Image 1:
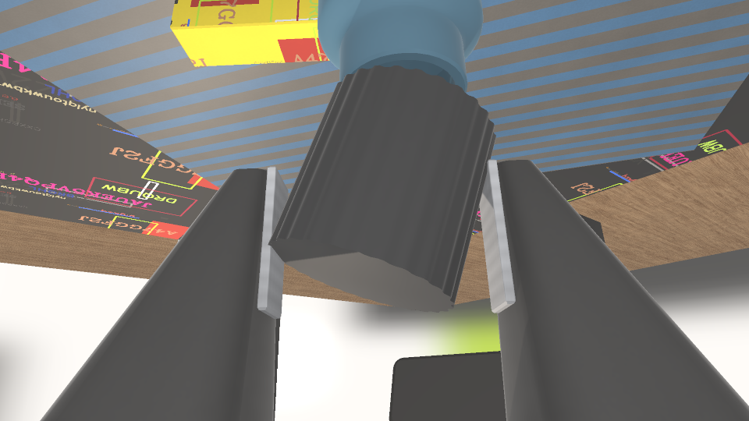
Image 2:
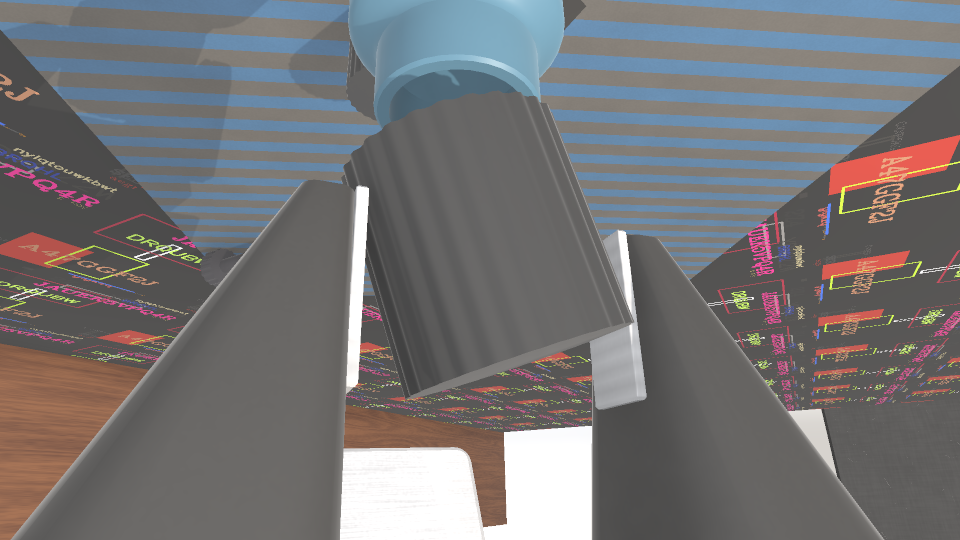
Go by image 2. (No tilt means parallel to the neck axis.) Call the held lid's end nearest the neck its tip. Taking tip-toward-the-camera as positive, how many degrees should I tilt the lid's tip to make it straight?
-8 degrees

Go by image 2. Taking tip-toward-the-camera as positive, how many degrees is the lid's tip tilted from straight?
8 degrees

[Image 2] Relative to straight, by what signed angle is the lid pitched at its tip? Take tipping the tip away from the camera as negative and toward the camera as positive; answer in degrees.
+8°

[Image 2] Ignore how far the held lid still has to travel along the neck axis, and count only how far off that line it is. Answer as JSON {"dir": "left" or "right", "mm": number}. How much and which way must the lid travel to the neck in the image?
{"dir": "right", "mm": 1.2}

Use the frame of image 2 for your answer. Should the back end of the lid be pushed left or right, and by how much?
Left, 17°

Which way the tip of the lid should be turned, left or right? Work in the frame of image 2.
It should be turned to the right.

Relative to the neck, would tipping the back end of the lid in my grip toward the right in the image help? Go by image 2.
No
